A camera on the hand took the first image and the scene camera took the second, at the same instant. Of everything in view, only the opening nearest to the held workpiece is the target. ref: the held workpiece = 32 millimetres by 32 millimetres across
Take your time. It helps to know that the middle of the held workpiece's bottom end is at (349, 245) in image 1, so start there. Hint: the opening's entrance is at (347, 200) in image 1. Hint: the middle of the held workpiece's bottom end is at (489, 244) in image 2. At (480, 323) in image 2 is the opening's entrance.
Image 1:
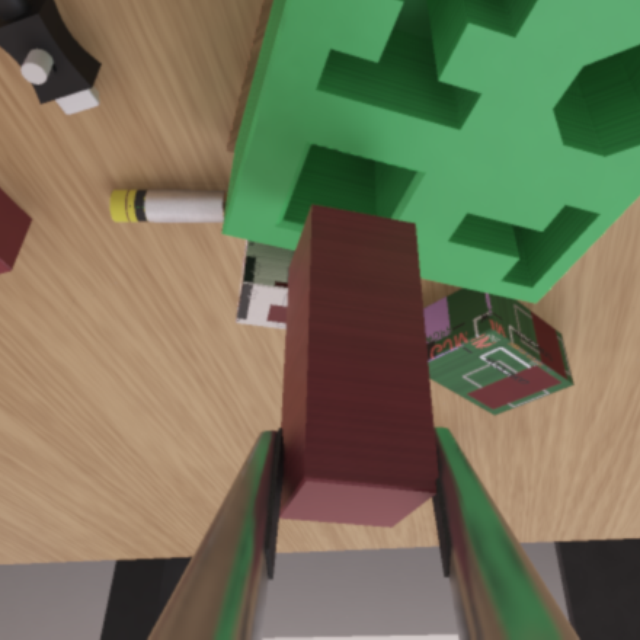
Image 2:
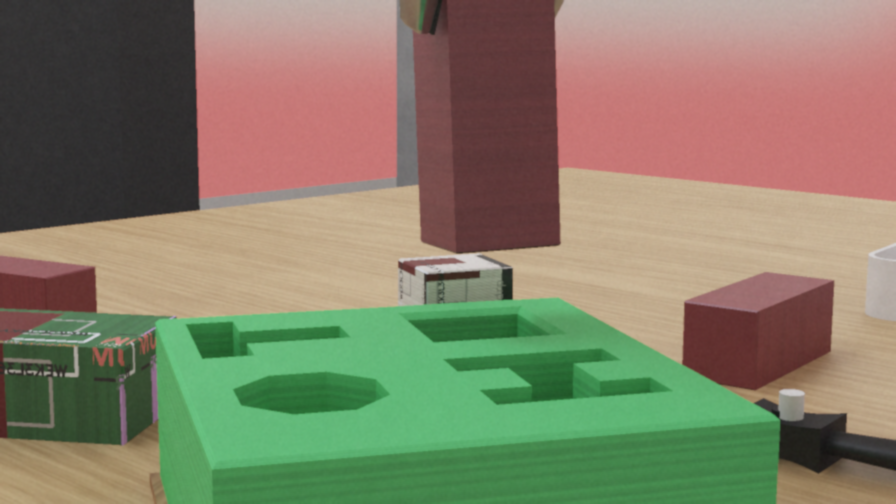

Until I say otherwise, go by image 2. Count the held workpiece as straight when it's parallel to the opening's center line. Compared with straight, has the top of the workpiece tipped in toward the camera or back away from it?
It has tipped 2 degrees back away from the camera.
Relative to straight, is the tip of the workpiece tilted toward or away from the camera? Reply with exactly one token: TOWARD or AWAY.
TOWARD
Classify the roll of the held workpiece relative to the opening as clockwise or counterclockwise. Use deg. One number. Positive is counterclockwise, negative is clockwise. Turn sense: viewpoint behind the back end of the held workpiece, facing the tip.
+3
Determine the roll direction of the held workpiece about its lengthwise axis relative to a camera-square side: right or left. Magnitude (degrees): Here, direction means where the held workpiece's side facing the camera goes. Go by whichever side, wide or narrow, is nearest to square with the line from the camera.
right, 21°
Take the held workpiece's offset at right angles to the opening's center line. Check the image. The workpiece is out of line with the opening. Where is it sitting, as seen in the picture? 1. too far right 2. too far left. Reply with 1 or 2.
1
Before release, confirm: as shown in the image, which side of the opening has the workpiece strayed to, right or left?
Right
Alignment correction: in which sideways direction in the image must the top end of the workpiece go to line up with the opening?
Right
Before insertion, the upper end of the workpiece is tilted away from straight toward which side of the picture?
Left
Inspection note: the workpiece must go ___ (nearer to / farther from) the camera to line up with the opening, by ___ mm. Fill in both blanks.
Farther from, 4.4 mm
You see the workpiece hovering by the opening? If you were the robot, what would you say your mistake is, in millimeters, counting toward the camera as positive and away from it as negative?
+4.4 mm
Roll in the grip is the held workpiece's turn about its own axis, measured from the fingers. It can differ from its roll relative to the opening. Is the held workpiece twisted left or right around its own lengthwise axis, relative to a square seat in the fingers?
left
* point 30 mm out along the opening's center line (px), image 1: (347, 268)
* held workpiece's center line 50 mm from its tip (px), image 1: (351, 390)
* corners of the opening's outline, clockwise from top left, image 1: (311, 147), (418, 175), (377, 246), (282, 224)
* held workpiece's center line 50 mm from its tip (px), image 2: (483, 73)
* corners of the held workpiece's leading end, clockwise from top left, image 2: (423, 243), (518, 235), (558, 246), (457, 254)
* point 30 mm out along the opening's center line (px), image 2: (481, 224)
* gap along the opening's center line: 24.8 mm
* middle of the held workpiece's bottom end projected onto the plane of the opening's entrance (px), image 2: (488, 326)
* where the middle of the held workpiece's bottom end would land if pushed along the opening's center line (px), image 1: (349, 190)
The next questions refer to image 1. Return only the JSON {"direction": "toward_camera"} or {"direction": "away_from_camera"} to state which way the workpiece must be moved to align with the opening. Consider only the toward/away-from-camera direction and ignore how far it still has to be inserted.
{"direction": "away_from_camera"}
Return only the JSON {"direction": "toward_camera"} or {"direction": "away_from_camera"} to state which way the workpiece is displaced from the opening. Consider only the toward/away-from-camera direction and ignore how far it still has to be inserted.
{"direction": "toward_camera"}
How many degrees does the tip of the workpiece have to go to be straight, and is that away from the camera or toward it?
3°, away from the camera
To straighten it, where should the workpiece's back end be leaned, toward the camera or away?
It should be leaned toward the camera.
